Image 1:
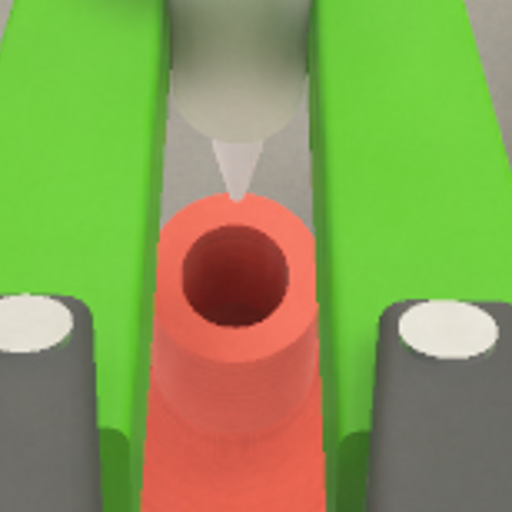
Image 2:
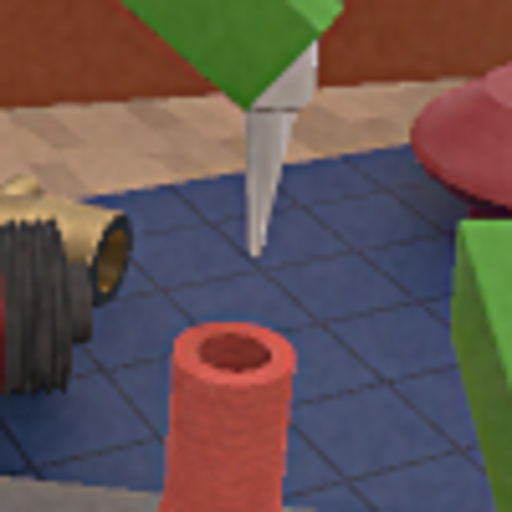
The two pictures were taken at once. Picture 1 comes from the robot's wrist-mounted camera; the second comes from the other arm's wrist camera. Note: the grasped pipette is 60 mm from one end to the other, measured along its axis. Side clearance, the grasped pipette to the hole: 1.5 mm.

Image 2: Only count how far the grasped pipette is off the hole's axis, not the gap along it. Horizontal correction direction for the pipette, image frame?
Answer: left

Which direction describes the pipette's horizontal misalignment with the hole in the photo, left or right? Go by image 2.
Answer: Right
